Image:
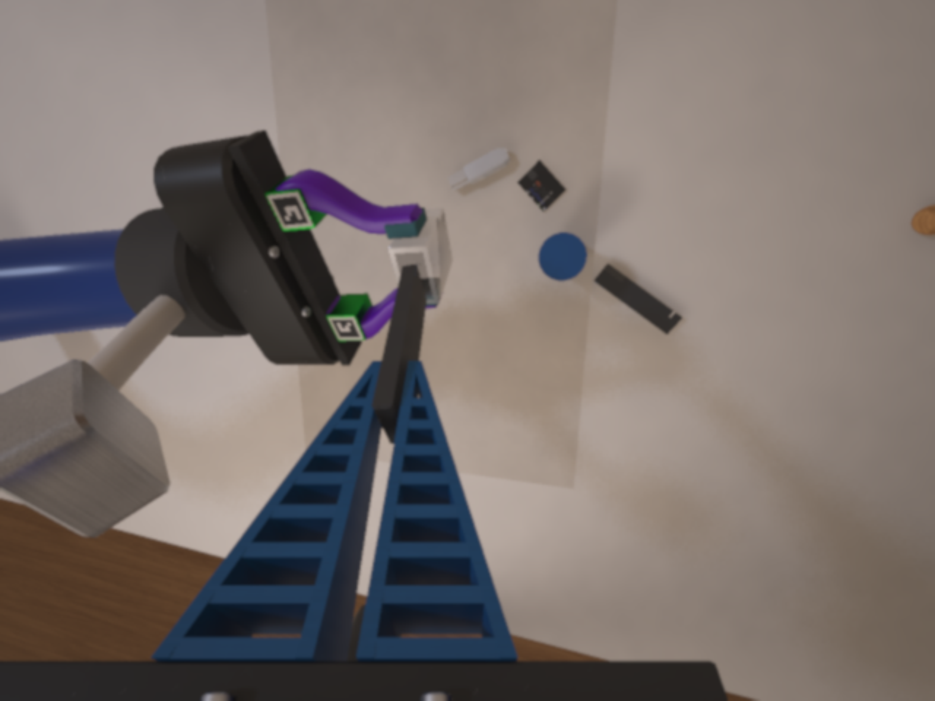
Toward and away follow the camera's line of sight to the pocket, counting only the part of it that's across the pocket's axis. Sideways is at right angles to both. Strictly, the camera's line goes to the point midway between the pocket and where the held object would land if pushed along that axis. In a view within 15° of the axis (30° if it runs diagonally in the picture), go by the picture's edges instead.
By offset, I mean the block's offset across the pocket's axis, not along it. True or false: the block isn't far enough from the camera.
True
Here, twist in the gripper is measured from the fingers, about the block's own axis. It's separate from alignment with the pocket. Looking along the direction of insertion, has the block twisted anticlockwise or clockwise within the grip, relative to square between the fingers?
anticlockwise
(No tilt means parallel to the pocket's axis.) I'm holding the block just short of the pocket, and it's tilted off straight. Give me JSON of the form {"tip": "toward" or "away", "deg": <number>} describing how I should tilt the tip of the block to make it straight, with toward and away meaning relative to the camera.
{"tip": "toward", "deg": 4}
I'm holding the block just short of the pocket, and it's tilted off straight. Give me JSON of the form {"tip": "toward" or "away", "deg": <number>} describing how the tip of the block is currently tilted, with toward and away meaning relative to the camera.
{"tip": "away", "deg": 4}
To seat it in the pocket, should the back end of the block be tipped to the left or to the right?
left
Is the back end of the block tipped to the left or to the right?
right
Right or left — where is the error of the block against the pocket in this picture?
Right
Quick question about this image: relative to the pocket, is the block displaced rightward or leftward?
It's displaced rightward.
